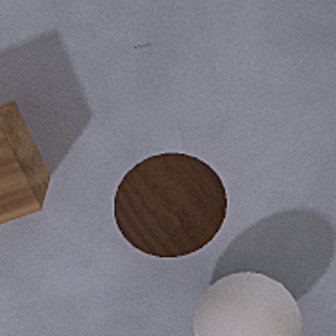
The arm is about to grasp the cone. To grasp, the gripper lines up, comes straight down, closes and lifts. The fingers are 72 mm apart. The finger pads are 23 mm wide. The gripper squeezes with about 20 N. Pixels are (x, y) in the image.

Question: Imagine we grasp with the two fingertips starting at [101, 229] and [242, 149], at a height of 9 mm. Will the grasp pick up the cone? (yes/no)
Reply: no
